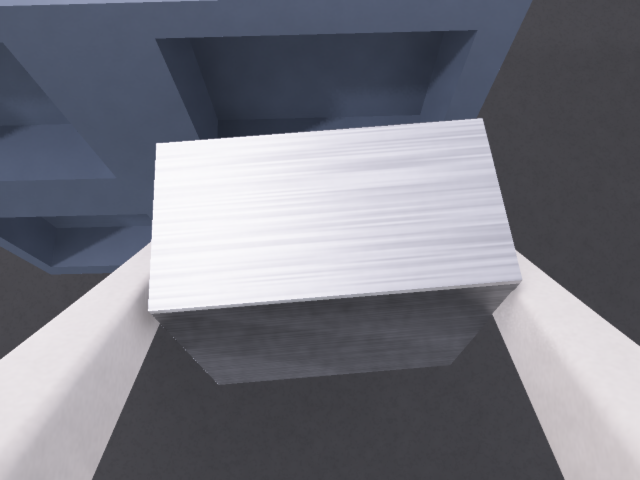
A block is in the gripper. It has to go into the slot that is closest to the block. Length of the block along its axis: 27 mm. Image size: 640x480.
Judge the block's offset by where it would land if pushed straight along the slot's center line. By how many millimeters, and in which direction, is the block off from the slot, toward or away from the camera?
2.9 mm toward the camera
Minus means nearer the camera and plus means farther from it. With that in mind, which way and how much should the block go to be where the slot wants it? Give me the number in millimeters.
+2.9 mm
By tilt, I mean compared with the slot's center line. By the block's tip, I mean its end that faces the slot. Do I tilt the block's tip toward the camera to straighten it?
Yes.
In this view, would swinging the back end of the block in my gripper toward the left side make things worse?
No
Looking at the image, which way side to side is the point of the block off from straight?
Left
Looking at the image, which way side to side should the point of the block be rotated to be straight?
Right
